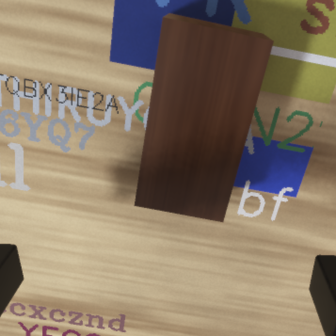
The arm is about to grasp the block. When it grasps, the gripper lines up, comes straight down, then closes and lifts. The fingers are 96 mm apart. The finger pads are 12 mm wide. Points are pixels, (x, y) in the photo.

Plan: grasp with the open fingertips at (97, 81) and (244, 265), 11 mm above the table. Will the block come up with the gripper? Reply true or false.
false
